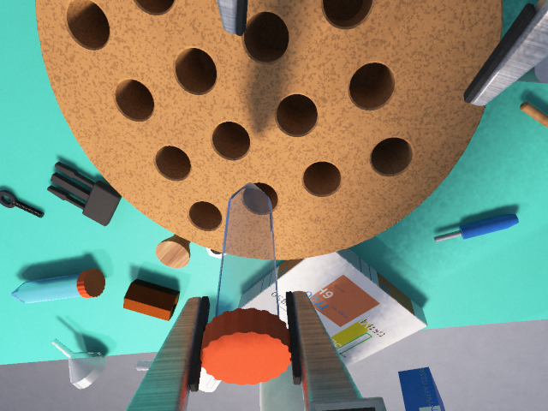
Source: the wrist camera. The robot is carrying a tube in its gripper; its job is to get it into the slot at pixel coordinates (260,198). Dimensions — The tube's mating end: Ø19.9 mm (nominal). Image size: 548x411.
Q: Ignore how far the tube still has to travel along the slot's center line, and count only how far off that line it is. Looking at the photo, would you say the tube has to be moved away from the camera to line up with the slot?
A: Yes

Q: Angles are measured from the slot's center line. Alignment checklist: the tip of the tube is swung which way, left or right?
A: left

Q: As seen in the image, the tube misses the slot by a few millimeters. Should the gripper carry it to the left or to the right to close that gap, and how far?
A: To the right, 7.1 mm
